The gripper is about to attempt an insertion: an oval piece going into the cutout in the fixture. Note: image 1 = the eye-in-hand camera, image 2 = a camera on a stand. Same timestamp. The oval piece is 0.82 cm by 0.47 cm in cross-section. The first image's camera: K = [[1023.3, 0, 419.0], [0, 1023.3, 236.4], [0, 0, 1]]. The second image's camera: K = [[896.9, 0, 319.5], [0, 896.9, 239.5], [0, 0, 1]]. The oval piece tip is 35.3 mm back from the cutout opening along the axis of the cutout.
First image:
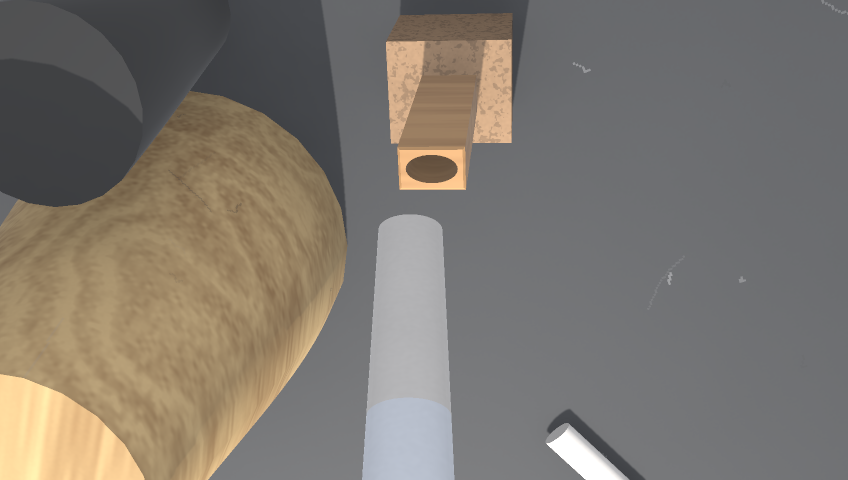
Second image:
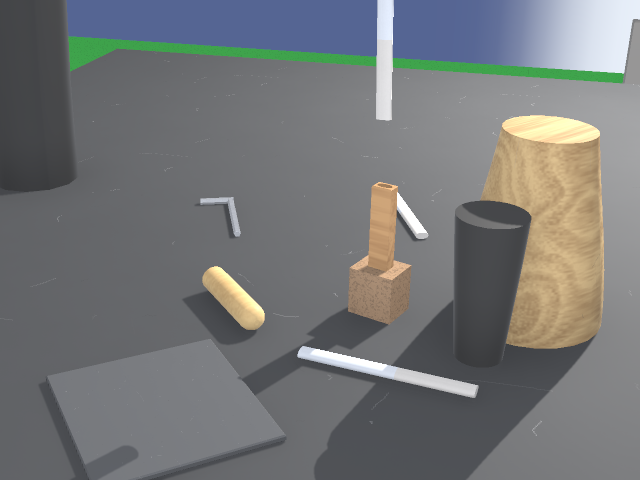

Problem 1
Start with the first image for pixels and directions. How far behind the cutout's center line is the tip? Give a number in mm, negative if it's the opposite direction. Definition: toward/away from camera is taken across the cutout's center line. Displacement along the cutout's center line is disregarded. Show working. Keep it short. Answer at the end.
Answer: The first image: tip at (410, 230), cutout at (431, 169)
The second image: tip at (383, 119), cutout at (384, 185)
Let g be the gap along the axis, d the offset away from the first image's camera, and s the offset to the right in the first image
s ≈ -0.9 mm
In the first image it looks 8.3 mm out along the axis: 0.35 g + 0.94 d + 0.01 s = 8.3
In the second image it looks 31.8 mm out along the axis: 0.94 g + 0.25 d + 0.24 s = 31.8
Solving: g = 35.2 mm, d = -4.3 mm
Answer: -4.3

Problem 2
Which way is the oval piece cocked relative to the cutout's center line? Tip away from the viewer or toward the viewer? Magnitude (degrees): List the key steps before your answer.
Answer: If it were straight, the oval piece would be seen about 24° from end-on
It's seen about 29° from end-on
Its tail end leans 29 - 24 = 5° away from the viewer, so its tip points toward the viewer
Answer: Toward, 5°

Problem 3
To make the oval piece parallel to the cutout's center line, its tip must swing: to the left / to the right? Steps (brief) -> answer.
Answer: Tip at (410, 230)
30 mm back along its center line: (409, 370)
If it were straight, that would be at (381, 347)
The difference has a component of 32.9 px to the right
At about 9.75 px/mm, that's 32.9 / 9.75 = 3.4 mm
Its tail end leans asin(3.4 / 30) = 7° that way, so its tip points to the left
Answer: Right
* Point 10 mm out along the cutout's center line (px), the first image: (426, 191)
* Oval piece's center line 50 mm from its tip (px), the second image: (385, 11)
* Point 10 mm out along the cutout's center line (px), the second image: (386, 166)
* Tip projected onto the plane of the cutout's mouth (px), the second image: (380, 188)
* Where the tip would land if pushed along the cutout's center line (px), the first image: (432, 142)

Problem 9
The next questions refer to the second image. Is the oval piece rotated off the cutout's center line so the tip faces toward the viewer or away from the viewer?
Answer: Toward

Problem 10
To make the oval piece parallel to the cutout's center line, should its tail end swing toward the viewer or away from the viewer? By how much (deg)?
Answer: Toward, 7°
